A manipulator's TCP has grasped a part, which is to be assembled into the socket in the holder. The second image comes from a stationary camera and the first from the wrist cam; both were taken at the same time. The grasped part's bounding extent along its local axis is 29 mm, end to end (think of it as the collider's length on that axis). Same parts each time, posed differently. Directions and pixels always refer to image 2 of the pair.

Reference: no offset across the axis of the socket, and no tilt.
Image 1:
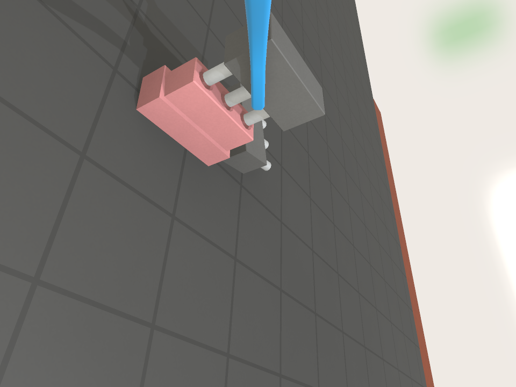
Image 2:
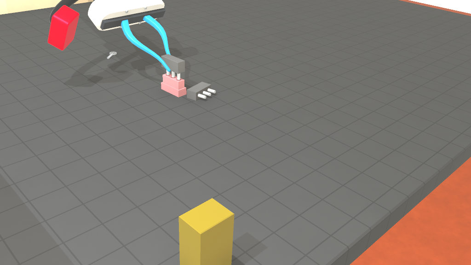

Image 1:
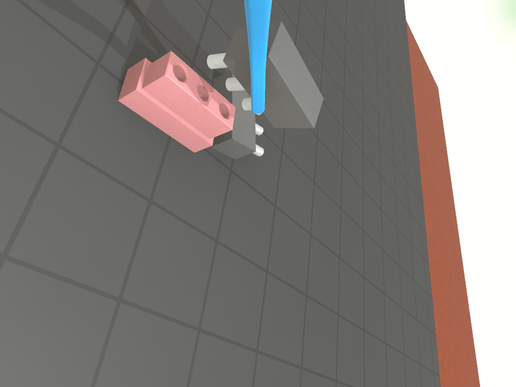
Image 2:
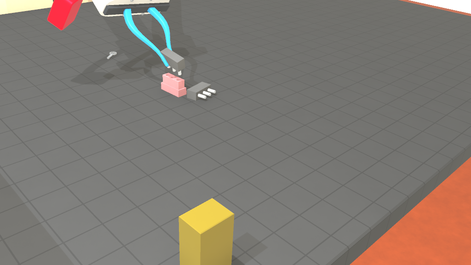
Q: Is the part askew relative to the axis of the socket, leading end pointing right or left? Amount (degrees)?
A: right, 5°
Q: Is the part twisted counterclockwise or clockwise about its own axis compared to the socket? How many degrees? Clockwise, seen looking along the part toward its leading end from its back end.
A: 0°
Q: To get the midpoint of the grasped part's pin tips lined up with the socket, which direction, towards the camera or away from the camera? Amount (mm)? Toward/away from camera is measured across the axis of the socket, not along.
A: away, 1.4 mm

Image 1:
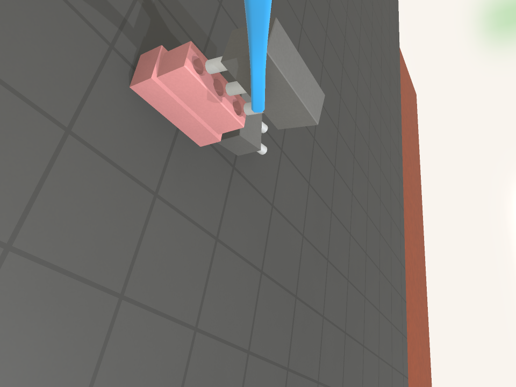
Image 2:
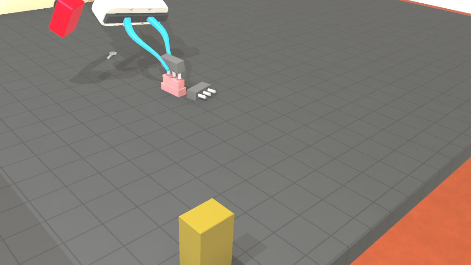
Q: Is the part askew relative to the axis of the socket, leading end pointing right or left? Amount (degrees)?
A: right, 6°
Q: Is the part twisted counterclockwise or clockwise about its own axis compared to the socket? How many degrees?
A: 0°
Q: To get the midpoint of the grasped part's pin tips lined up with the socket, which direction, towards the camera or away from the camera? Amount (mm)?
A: away, 1.9 mm

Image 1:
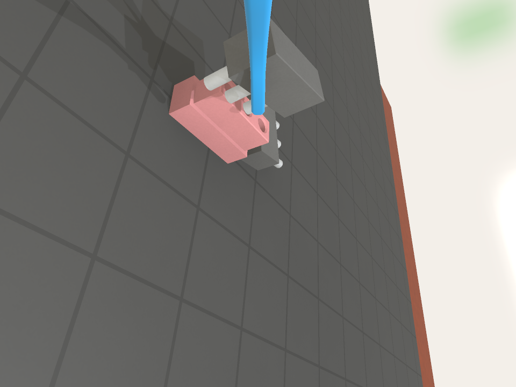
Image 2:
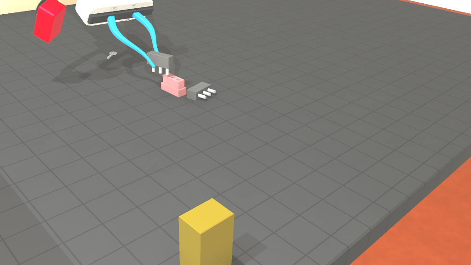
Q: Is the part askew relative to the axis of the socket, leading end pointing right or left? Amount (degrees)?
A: left, 2°
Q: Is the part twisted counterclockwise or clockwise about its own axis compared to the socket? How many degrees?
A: counterclockwise, 17°
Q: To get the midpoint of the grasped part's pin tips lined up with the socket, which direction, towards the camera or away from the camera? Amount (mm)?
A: towards, 7.0 mm
